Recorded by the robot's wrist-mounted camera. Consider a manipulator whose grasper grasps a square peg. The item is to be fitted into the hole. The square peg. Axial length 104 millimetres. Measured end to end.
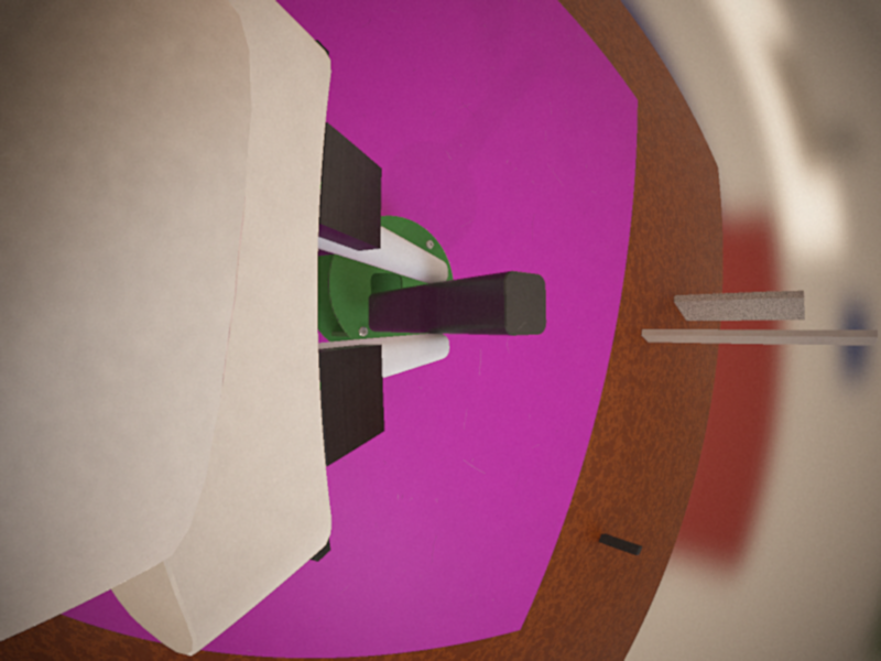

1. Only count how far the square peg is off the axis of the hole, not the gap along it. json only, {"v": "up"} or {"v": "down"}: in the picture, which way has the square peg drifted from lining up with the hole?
{"v": "down"}
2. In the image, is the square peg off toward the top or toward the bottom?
Bottom
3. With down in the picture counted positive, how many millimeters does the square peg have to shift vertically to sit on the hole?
-12.5 mm
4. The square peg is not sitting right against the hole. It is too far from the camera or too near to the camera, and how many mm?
Too near to the camera, by 12.6 mm.
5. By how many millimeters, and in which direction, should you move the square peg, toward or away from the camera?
12.6 mm away from the camera
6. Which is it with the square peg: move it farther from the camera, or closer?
Move it farther from the camera, 12.6 mm.
